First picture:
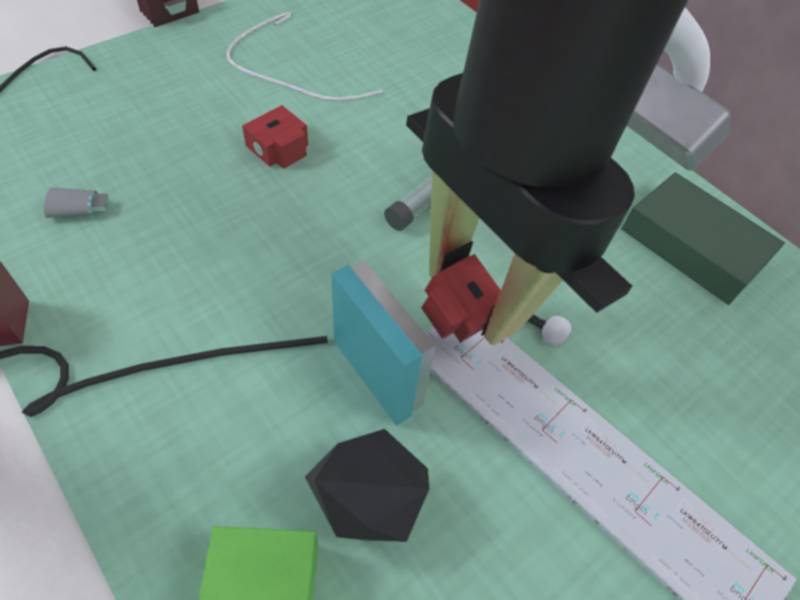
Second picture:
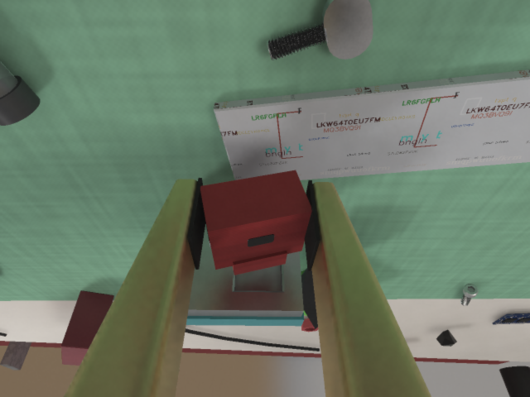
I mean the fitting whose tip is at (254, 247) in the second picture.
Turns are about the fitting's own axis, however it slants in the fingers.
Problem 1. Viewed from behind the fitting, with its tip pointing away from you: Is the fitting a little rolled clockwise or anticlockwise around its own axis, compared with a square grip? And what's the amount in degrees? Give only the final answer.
Anticlockwise, 14°

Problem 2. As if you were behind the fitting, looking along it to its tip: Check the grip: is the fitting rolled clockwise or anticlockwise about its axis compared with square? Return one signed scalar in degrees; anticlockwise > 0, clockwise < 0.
14

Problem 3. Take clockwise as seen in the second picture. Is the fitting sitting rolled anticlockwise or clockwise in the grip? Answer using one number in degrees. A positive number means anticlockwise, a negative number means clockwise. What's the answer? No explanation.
14
